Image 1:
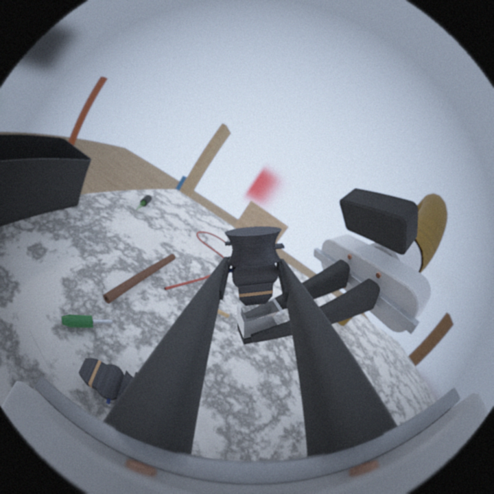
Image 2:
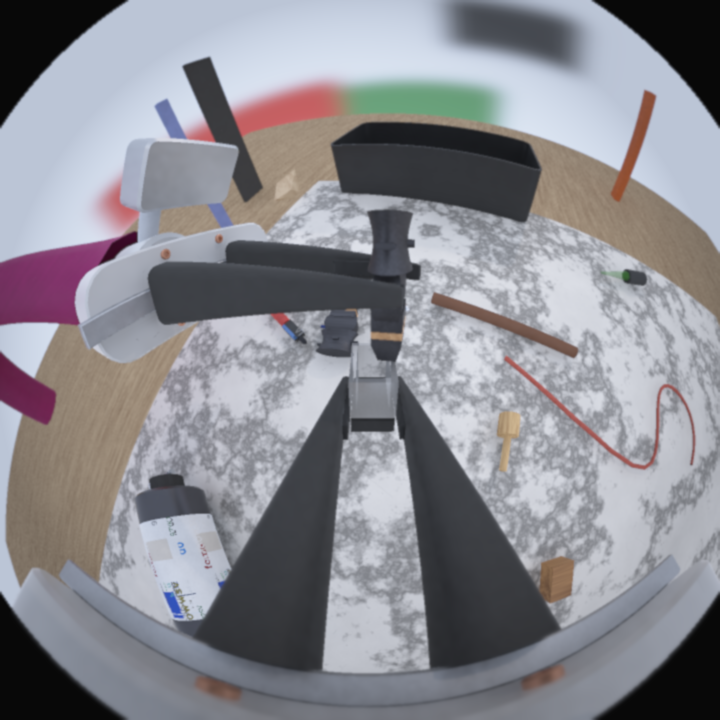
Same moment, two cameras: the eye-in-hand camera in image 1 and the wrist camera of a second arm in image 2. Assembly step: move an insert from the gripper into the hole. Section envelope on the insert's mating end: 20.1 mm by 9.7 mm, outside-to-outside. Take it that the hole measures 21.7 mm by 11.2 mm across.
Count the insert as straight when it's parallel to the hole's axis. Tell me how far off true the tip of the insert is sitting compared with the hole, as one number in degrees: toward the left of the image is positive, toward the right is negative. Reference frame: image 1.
-3°

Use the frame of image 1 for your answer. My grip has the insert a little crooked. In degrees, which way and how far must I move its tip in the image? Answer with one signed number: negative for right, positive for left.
3°

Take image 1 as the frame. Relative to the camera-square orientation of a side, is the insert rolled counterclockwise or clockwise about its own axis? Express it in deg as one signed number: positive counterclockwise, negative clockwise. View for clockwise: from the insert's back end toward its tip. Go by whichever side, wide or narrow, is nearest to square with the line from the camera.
8

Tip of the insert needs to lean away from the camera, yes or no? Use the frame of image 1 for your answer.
No

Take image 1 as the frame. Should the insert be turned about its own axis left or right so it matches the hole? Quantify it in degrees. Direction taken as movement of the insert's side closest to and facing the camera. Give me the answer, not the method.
Right, 11 degrees

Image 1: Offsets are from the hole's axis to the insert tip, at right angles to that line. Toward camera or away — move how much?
5 mm toward the camera.

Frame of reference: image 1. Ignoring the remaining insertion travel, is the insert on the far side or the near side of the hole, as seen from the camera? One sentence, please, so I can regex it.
It is on the far side.

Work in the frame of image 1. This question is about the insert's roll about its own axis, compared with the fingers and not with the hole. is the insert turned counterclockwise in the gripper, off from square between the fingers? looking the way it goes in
yes

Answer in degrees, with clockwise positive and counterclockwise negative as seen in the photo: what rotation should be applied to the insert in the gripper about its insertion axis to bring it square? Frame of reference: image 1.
+8°

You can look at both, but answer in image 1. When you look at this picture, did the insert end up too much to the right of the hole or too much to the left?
left

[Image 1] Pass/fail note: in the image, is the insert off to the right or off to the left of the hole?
Off to the left
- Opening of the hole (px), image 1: (260,309)
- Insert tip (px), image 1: (255,301)
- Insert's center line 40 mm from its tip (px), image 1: (253,243)
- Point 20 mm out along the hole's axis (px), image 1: (262,283)
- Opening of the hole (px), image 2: (372,360)
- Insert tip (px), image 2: (388,352)
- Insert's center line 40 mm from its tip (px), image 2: (390,235)
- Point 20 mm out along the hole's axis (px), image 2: (373,306)
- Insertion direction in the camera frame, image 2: [0.02, 0.85, 0.52]
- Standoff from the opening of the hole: 2 mm
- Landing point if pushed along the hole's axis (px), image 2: (388,357)
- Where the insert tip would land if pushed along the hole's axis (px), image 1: (254,304)

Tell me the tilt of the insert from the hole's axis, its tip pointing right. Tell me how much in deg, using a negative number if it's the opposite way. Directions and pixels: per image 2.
0

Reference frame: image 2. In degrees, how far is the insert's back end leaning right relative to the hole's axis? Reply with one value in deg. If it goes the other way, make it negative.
0
